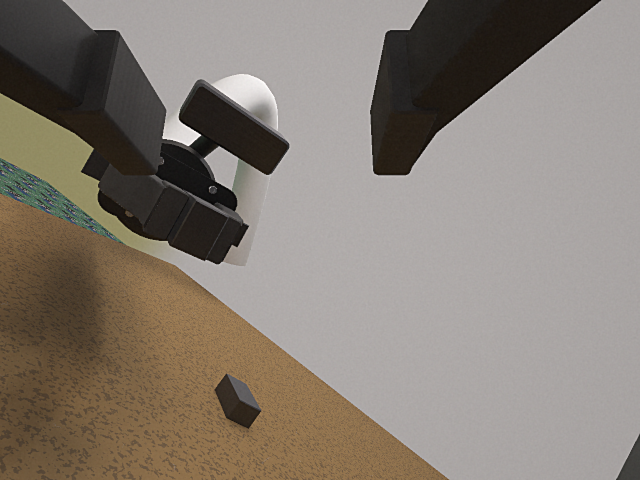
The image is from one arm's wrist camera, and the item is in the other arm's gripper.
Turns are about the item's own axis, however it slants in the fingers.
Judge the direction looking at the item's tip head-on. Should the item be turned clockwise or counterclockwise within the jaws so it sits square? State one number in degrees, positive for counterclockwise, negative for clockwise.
0.0
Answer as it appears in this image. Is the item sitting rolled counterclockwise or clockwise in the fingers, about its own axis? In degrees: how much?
0.0°
